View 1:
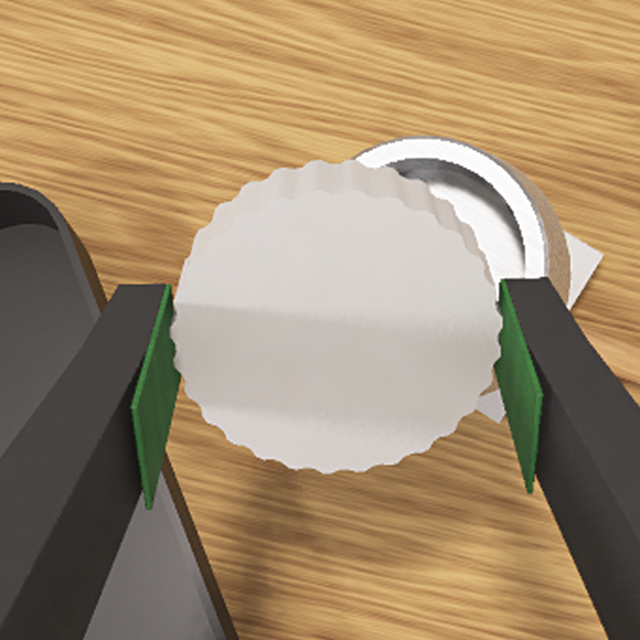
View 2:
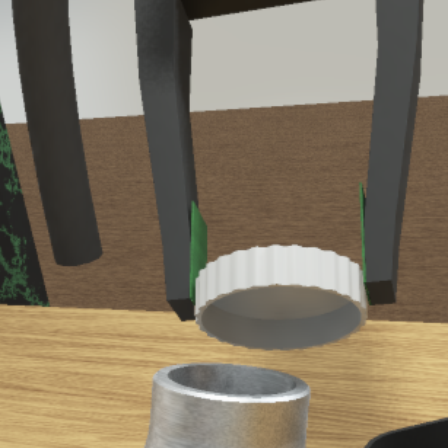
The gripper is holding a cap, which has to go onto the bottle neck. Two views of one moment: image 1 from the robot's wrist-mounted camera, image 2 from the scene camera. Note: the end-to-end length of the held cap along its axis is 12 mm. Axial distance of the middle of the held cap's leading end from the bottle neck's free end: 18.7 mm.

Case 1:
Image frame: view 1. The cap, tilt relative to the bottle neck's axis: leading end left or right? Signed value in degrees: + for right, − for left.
-10

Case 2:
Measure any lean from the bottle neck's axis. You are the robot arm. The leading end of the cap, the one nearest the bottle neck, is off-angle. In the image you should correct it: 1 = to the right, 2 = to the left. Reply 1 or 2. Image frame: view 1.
1

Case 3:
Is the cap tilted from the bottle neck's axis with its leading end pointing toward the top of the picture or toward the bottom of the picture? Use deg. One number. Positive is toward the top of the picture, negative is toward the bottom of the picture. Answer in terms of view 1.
30

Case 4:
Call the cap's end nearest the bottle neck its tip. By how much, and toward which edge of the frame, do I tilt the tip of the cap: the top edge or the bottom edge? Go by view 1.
30° toward the bottom edge

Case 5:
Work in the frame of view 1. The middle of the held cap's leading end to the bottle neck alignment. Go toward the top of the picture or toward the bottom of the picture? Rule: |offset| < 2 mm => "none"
up

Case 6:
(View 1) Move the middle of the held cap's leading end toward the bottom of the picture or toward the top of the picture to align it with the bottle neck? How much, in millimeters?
up, 8.6 mm

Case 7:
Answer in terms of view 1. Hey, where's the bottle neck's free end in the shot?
(420, 262)

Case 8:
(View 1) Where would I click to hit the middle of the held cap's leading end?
(338, 305)

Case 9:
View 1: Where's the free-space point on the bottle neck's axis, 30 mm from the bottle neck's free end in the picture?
(399, 250)

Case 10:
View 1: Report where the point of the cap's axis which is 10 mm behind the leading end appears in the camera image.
(339, 335)

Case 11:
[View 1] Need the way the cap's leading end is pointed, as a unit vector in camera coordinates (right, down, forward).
[-0.11, -0.50, 0.86]

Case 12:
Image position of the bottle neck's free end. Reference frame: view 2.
(231, 379)

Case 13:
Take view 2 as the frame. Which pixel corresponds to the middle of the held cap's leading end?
(280, 320)

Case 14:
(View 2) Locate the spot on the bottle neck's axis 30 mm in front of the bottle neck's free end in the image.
(240, 282)

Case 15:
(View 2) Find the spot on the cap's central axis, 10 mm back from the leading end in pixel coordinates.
(280, 290)

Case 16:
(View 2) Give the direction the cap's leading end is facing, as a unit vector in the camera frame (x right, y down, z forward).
[-0.02, 0.94, -0.34]

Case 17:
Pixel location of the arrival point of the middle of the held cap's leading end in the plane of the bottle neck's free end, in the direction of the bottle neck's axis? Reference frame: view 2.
(275, 378)

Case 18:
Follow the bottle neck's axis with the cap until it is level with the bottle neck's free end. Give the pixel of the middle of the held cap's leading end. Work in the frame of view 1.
(357, 307)

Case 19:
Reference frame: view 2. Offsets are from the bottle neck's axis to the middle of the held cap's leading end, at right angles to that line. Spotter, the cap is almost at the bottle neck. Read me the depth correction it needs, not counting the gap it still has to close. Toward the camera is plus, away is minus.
+6.2 mm

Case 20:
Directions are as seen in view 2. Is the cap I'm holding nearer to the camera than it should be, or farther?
It's farther than it should be.
